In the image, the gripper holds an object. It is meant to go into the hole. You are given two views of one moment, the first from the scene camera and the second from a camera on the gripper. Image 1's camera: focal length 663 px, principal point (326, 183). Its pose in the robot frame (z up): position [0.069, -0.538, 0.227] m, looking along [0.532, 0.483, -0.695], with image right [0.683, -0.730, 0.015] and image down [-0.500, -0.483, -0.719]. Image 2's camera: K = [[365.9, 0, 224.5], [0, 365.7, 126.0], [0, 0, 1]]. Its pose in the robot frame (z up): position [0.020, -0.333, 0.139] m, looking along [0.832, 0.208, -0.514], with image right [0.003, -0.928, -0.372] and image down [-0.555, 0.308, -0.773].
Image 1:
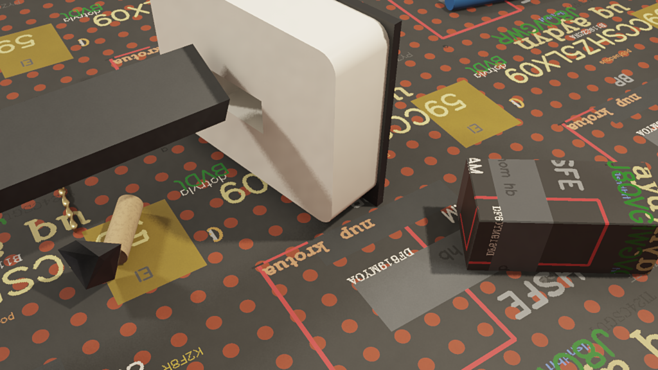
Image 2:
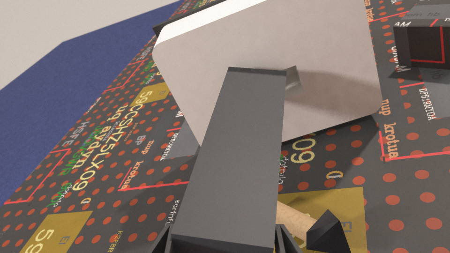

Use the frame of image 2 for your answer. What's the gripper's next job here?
Tilt the object's rear end 10° to the right, pivoting on its tip. Turn it 22° anticlockwise, as seen from its rear end. Move the object 10 mm to the right and 12 mm further from the camera. Then guide it straight in.
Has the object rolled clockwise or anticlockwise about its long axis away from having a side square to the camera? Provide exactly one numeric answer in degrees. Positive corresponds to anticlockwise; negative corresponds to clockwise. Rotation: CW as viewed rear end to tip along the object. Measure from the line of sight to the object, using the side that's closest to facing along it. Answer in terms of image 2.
7
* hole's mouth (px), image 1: (237, 102)
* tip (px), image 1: (209, 82)
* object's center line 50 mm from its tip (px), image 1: (114, 118)
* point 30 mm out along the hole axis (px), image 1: (190, 128)
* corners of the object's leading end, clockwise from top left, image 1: (192, 43), (230, 98), (225, 120), (189, 67)
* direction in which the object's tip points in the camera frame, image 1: [0.80, -0.40, 0.45]
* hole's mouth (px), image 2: (273, 88)
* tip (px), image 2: (256, 82)
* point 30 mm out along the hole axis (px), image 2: (278, 111)
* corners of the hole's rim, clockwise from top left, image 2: (241, 84), (296, 65), (304, 91), (251, 109)
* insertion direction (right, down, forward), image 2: [0.00, -0.55, 0.83]
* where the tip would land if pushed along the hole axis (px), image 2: (255, 75)
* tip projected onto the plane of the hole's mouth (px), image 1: (224, 74)
